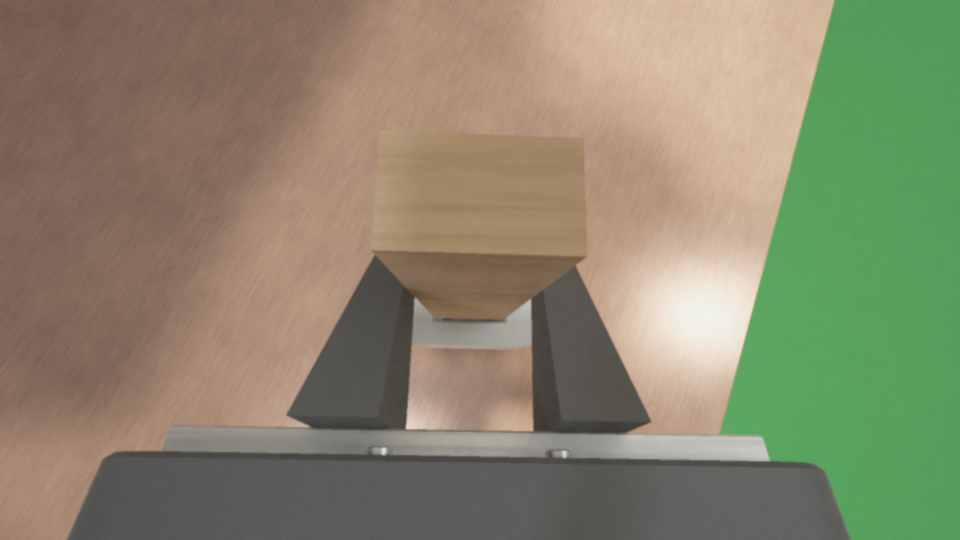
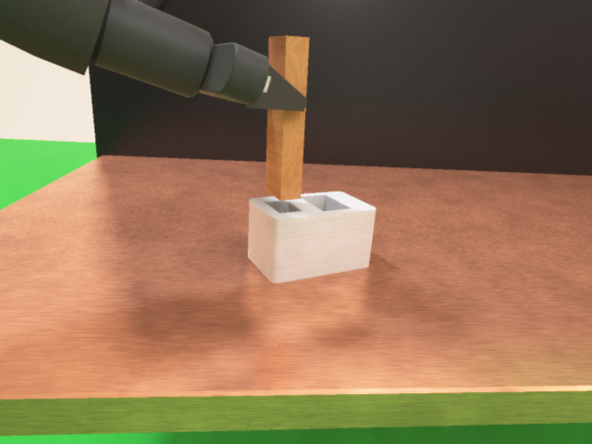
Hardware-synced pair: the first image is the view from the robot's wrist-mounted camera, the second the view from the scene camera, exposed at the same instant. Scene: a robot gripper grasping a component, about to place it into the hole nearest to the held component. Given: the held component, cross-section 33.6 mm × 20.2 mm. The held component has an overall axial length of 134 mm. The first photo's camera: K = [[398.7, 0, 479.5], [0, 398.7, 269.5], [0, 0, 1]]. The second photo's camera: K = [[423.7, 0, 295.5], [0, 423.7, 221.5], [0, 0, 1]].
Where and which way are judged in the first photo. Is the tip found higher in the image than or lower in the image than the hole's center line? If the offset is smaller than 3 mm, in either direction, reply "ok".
ok
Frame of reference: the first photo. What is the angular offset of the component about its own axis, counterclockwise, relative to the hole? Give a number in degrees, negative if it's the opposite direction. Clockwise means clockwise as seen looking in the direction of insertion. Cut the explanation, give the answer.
0
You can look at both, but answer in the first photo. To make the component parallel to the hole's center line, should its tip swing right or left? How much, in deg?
Right, 1°
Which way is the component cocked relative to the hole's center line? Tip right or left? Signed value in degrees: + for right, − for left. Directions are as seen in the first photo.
-1
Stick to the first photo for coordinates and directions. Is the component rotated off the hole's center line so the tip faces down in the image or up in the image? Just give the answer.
Up
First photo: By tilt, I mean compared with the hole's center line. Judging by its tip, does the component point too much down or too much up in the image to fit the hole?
up
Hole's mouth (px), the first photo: (470, 299)
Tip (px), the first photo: (469, 297)
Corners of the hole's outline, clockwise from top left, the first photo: (436, 277), (505, 279), (504, 322), (434, 321)
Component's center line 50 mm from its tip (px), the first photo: (471, 280)
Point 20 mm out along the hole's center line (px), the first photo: (470, 293)
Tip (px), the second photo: (282, 194)
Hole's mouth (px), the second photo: (283, 206)
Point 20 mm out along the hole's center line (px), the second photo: (284, 185)
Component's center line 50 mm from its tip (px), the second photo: (284, 140)
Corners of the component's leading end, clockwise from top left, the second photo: (265, 190), (285, 188), (300, 198), (280, 200)
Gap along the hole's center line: 11.1 mm
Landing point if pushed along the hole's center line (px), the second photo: (282, 205)
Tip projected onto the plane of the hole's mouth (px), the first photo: (469, 301)
